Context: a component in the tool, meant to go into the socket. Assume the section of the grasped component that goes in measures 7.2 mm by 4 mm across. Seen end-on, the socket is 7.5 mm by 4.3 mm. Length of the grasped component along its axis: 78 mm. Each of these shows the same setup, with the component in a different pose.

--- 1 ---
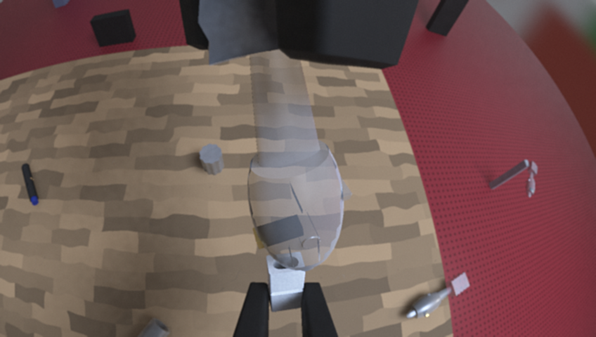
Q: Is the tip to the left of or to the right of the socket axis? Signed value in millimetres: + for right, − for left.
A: 6

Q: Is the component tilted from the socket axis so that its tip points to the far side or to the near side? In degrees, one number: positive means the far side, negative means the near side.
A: 11.0

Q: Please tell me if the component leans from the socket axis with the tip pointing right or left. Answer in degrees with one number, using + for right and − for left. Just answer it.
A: 8.1
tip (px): (307, 267)
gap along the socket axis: 3 mm

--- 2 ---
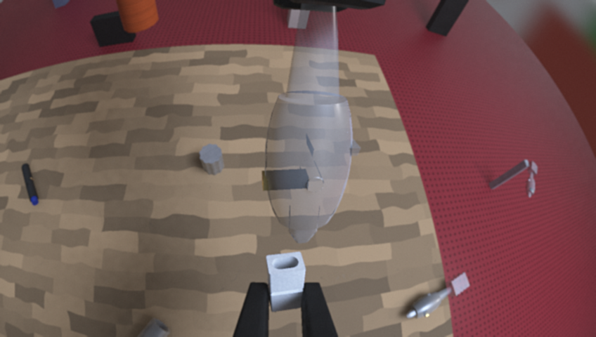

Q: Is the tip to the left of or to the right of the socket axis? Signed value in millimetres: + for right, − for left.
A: 4

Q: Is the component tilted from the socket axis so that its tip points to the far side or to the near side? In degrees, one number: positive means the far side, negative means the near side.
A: 0.4

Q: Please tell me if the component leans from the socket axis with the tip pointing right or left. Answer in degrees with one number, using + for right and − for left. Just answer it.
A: 0.1
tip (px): (301, 240)
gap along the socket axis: 9 mm

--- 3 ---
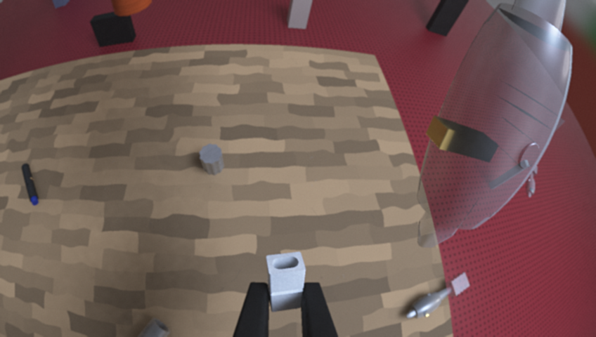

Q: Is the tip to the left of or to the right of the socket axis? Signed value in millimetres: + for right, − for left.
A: 29

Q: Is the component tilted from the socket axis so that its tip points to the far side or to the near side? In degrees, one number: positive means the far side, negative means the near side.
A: 0.7

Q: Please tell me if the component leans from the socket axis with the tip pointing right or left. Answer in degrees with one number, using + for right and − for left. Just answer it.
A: -10.0
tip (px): (425, 243)
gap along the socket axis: 29 mm

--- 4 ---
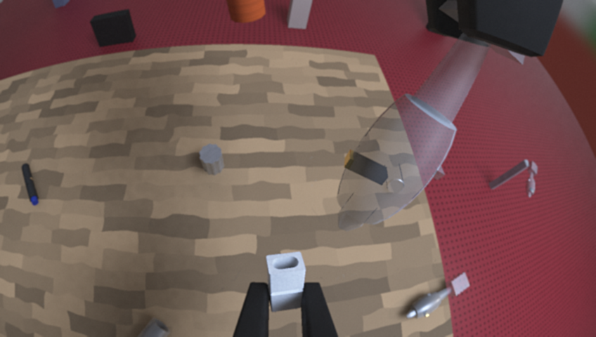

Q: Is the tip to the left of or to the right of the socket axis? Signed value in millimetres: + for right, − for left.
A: 14

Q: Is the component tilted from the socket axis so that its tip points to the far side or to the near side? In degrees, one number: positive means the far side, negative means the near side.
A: 5.9

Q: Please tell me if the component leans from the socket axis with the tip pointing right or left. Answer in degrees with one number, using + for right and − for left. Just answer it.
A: -20.3
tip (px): (343, 227)
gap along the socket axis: 11 mm

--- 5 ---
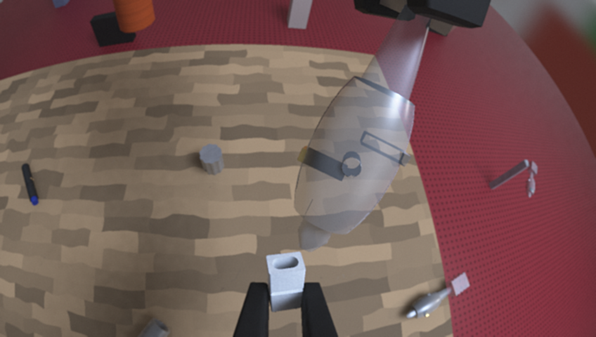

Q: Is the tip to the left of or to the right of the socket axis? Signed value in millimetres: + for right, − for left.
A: 5

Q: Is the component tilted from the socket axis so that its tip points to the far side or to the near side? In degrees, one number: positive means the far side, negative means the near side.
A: -12.8

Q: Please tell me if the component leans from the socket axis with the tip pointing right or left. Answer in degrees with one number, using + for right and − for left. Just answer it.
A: -19.8
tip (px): (305, 248)
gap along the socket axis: 14 mm

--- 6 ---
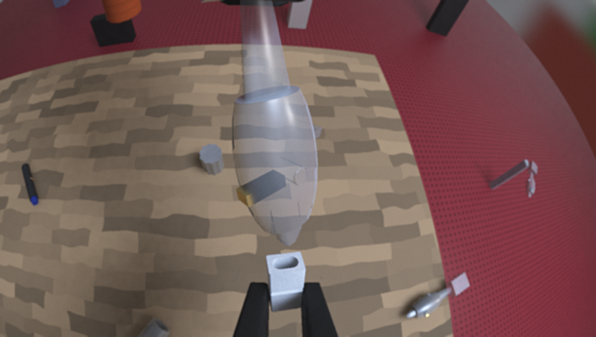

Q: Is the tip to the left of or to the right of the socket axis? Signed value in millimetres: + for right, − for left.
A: 1

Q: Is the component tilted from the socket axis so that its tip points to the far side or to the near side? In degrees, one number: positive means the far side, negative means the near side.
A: -0.4

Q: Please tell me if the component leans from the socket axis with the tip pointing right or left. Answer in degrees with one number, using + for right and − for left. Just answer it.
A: 8.1
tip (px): (290, 242)
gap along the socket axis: 10 mm

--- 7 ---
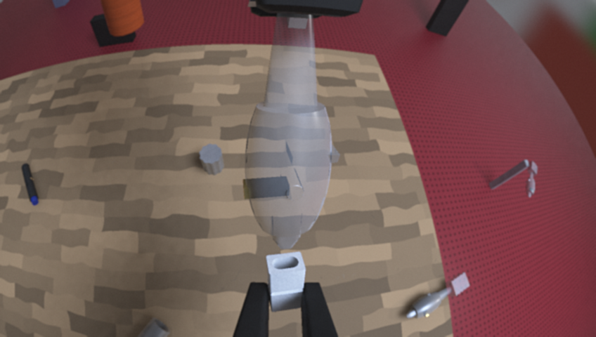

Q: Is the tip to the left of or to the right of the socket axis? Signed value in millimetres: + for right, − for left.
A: 0

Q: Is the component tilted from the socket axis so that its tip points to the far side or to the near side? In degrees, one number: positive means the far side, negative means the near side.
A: 0.0

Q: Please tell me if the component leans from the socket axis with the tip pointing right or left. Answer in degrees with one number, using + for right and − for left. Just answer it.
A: 0.0
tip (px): (285, 246)
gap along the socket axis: 7 mm

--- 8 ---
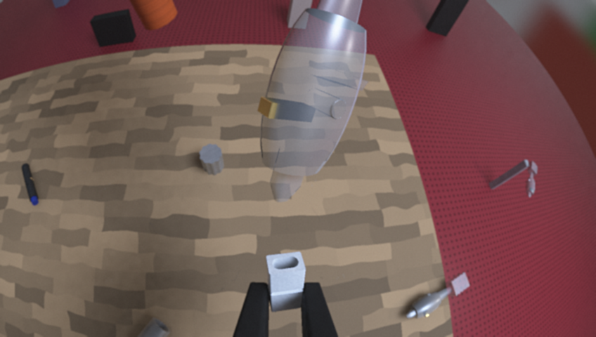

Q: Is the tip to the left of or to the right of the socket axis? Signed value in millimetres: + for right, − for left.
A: -1

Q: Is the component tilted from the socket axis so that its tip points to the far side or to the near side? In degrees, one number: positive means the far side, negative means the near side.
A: -6.3

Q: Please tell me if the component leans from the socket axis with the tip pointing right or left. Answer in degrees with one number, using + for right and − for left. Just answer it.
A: -13.7
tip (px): (280, 199)
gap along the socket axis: 25 mm
